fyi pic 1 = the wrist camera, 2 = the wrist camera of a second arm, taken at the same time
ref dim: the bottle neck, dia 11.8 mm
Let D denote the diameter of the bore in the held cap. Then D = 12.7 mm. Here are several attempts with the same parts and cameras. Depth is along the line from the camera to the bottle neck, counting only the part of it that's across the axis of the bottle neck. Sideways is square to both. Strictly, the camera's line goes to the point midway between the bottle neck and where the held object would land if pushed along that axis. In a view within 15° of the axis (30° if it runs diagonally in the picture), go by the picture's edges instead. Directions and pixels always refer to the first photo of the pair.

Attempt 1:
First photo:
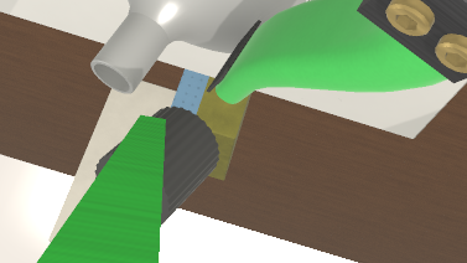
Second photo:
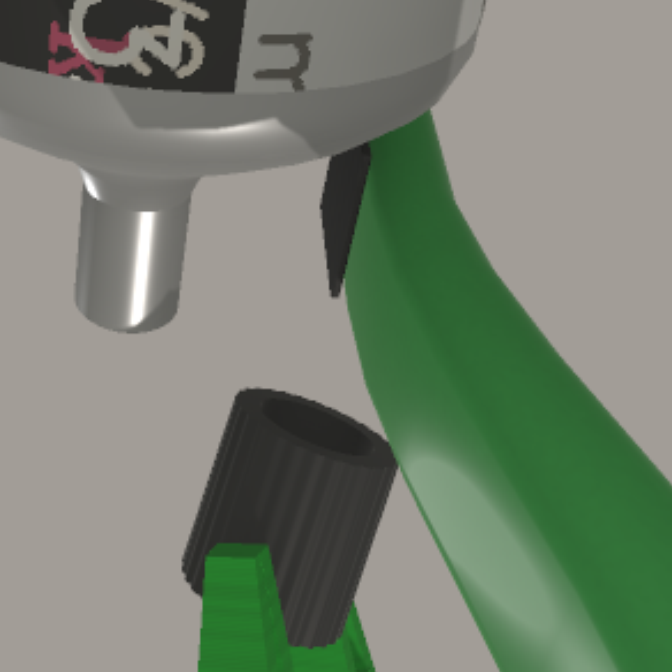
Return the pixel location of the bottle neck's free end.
(111, 78)

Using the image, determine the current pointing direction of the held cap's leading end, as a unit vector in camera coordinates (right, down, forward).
[0.44, -0.47, 0.77]

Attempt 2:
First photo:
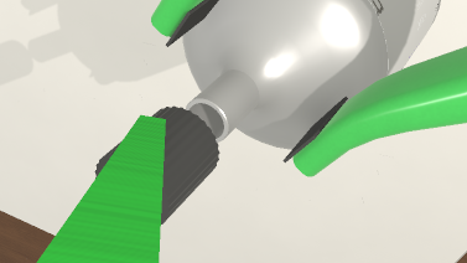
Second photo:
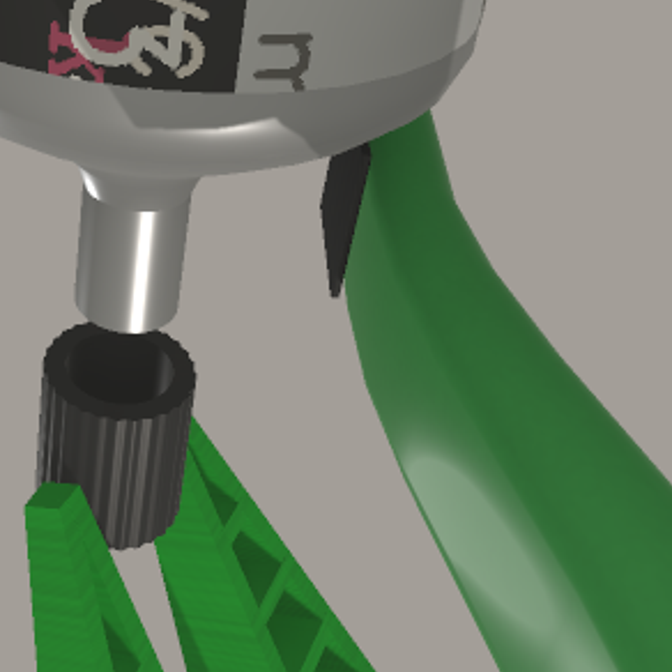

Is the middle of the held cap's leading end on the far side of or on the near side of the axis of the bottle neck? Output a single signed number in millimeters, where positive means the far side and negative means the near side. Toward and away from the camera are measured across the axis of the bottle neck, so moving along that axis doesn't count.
0.0

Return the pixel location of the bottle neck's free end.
(206, 121)

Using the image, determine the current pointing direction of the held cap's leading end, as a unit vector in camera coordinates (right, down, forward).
[0.44, -0.47, 0.77]

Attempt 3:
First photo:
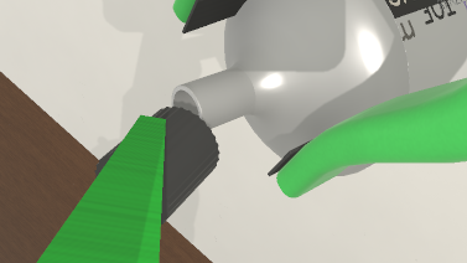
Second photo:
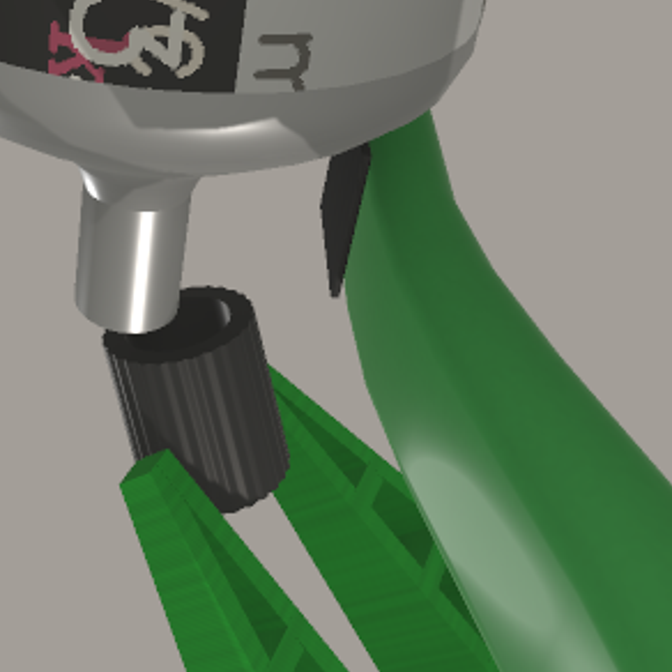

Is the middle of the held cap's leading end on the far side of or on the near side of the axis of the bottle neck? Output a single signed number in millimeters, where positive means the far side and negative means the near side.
-0.1

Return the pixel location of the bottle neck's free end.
(186, 110)

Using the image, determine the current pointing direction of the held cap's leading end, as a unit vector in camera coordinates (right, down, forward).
[0.44, -0.47, 0.77]

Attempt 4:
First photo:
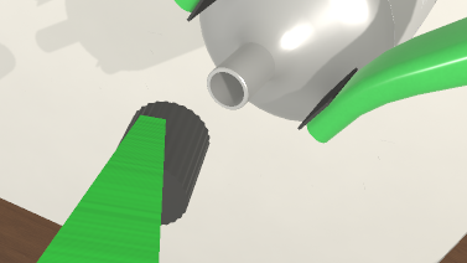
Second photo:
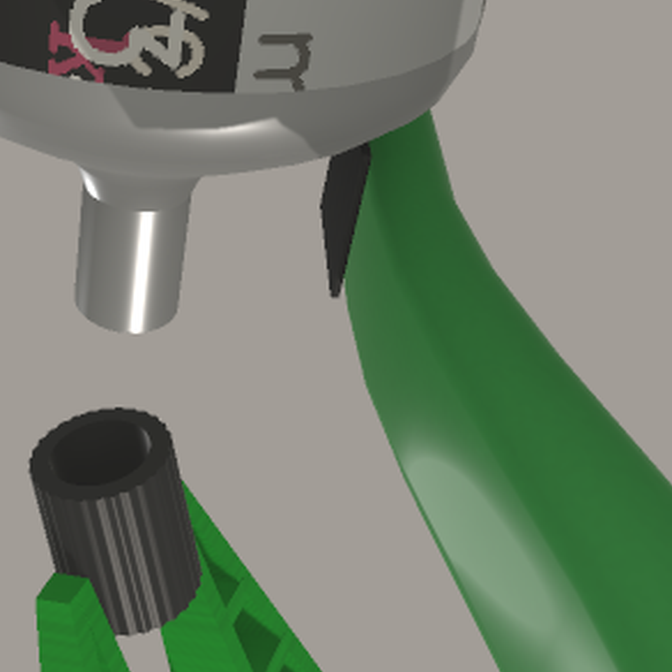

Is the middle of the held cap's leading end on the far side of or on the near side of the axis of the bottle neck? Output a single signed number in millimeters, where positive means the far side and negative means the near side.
0.8

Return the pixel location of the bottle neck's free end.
(226, 89)

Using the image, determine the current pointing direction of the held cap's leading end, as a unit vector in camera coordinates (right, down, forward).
[0.15, -0.59, 0.79]

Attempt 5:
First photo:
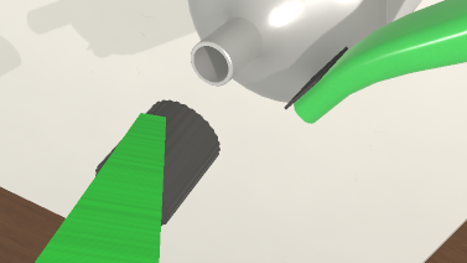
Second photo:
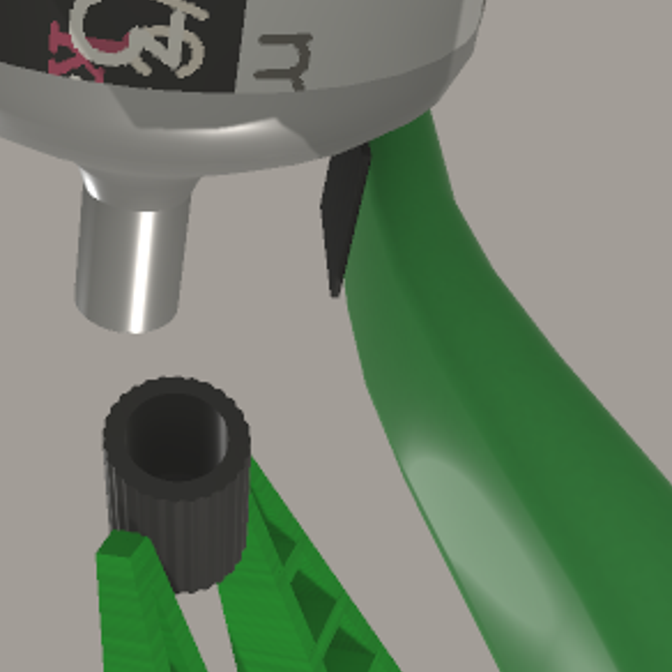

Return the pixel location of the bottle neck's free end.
(210, 64)

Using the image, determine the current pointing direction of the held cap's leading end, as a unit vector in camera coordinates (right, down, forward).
[0.47, -0.64, 0.61]
